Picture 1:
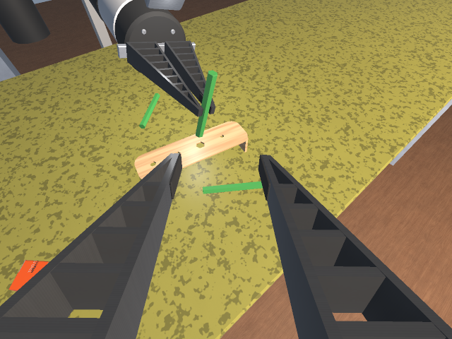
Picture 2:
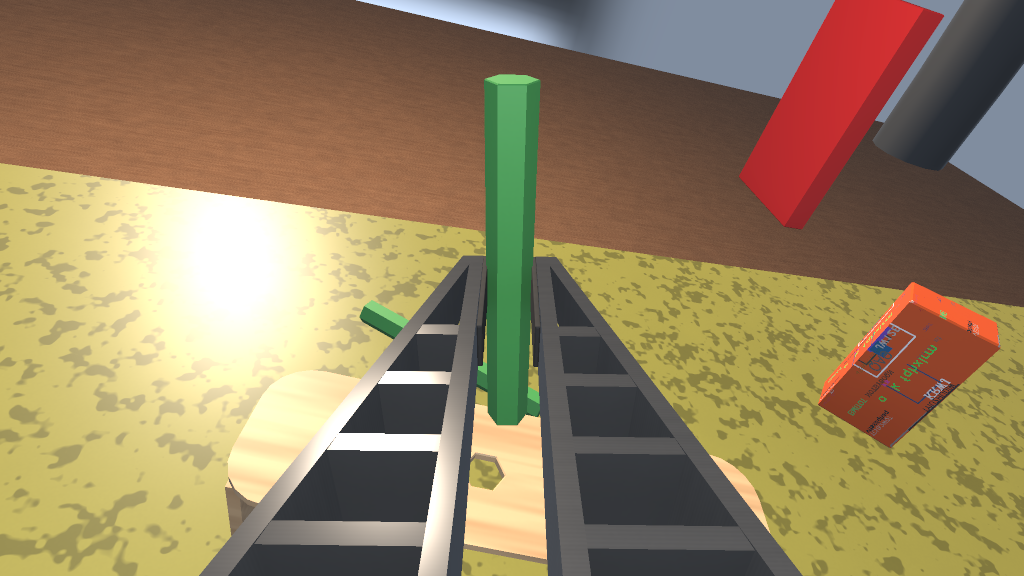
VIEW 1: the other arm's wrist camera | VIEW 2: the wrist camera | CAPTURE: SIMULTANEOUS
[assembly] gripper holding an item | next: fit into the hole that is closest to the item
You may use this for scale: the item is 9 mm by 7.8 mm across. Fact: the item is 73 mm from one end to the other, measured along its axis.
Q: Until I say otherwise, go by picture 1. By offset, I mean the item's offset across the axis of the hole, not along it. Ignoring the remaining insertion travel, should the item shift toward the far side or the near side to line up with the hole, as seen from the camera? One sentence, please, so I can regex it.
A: It should shift toward the far side.
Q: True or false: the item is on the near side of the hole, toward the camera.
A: True
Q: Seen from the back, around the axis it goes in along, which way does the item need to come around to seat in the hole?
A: Clockwise
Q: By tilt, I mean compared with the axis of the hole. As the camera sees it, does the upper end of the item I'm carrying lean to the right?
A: Yes
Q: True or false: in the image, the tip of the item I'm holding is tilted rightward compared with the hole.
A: False
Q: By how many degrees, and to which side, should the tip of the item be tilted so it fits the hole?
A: 14° to the right
